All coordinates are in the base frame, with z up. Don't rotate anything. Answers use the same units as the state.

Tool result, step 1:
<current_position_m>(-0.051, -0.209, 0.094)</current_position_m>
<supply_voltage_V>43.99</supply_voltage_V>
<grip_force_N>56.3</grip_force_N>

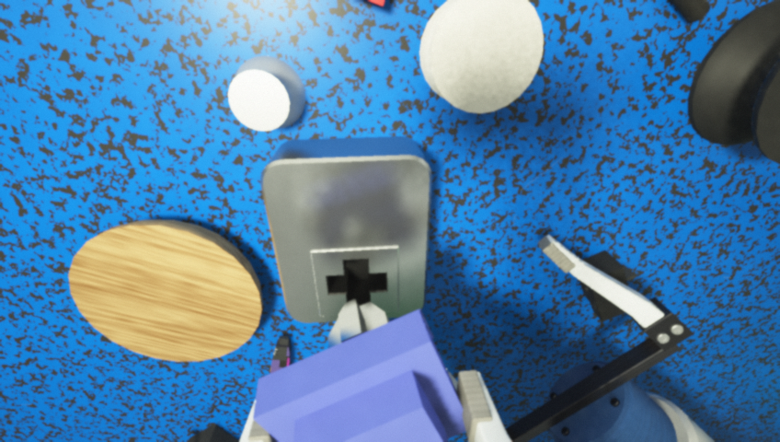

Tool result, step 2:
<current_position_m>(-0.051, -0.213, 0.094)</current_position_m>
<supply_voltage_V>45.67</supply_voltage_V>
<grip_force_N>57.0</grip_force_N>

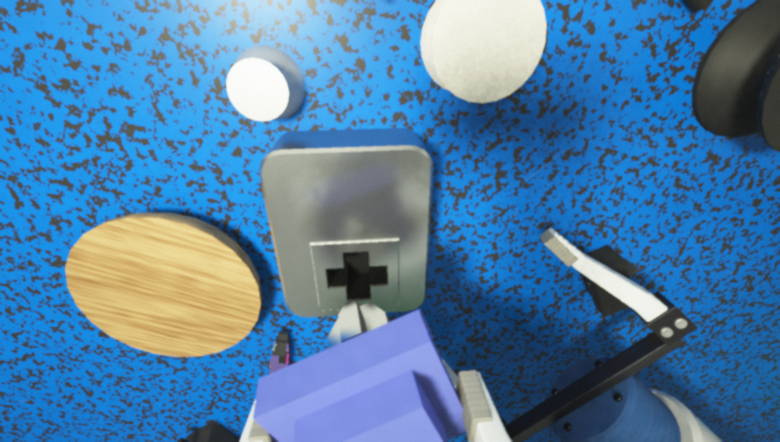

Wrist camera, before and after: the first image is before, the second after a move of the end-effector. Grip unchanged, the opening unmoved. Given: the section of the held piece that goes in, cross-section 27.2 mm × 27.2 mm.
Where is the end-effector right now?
(-0.051, -0.213, 0.094)
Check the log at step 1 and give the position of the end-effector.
(-0.051, -0.209, 0.094)
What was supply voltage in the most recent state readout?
45.67 V
